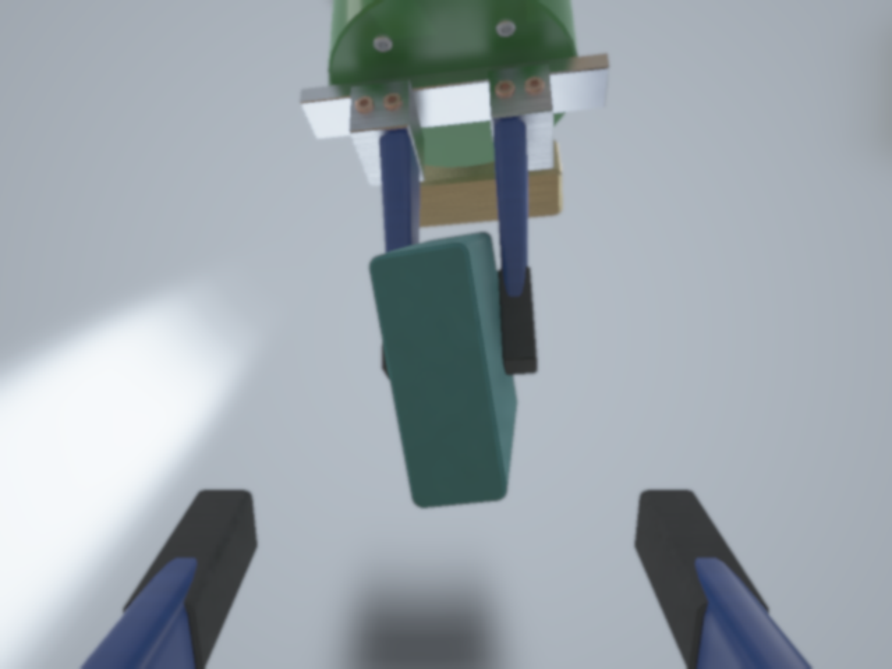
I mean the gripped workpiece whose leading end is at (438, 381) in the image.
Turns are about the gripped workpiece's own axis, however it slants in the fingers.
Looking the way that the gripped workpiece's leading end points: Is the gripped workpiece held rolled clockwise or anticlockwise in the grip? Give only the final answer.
clockwise
